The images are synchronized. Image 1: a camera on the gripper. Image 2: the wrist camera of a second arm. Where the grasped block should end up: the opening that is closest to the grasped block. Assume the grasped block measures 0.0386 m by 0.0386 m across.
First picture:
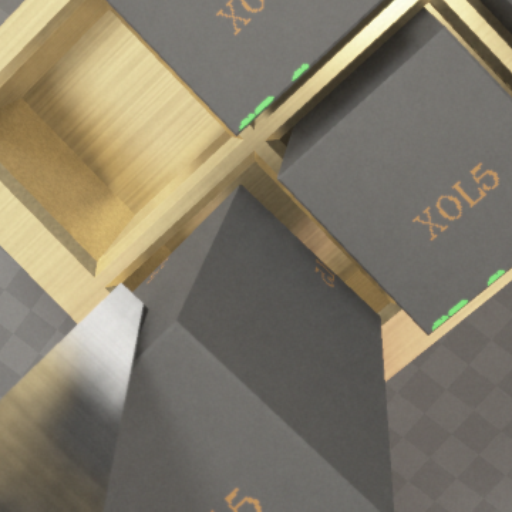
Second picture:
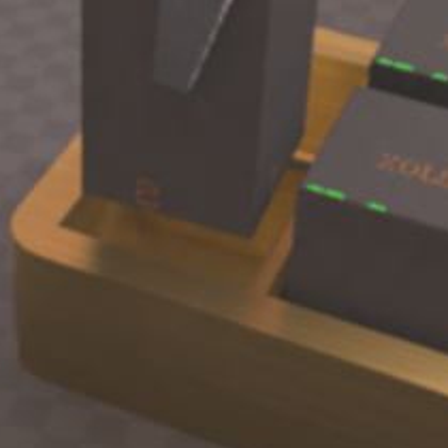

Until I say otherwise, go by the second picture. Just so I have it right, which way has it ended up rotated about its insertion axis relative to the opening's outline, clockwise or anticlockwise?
Anticlockwise
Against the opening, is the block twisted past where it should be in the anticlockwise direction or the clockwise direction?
anticlockwise
